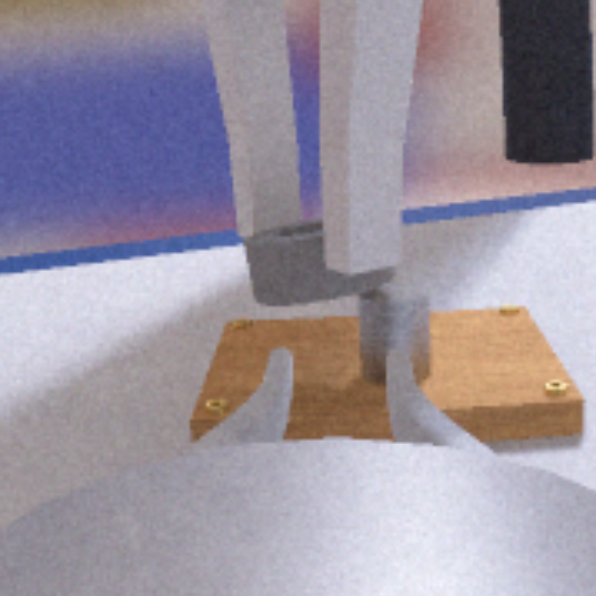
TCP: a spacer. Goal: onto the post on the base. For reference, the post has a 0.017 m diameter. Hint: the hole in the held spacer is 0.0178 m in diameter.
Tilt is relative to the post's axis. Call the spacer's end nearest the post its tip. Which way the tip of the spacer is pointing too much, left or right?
It points too much to the right.
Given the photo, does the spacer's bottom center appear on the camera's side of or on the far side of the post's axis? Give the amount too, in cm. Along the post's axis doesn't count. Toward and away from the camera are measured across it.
Hard to tell from this view: somewhere between 0.50 cm to the camera's side and 0.80 cm to the far side. A closer look or another angle would help.
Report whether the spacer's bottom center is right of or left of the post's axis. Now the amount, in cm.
1.57 cm left
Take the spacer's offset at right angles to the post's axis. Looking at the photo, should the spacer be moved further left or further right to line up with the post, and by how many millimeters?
Further right, 15.7 mm
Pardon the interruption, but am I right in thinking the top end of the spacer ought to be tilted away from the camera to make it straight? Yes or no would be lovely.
No
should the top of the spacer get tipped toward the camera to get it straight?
yes
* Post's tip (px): (393, 291)
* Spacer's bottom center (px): (325, 286)
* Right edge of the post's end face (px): (429, 289)
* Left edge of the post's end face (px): (357, 293)
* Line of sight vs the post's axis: 75°
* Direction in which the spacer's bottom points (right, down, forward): [0.18, 0.97, 0.14]
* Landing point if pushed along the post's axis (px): (326, 297)
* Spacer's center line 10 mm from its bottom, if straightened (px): (323, 244)
